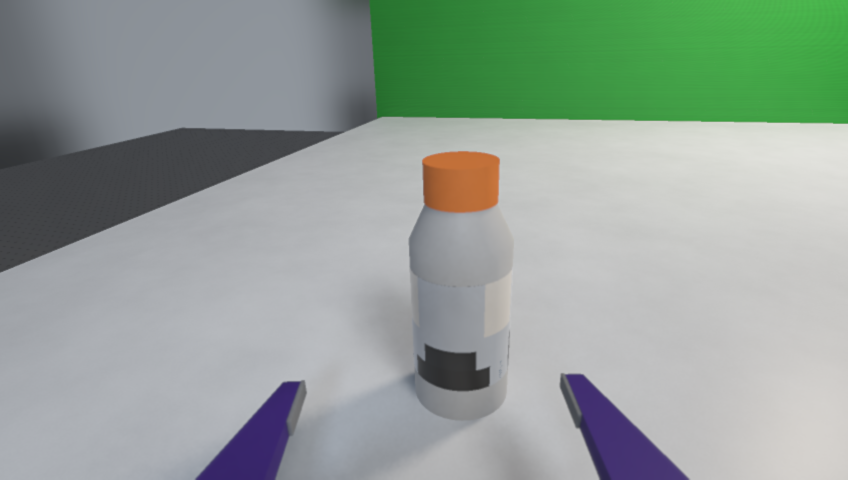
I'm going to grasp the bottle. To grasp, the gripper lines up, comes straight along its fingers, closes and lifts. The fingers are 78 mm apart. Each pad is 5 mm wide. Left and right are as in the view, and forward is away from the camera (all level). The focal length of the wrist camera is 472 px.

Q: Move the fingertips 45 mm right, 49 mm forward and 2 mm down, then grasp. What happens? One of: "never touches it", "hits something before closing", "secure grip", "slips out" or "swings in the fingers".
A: hits something before closing
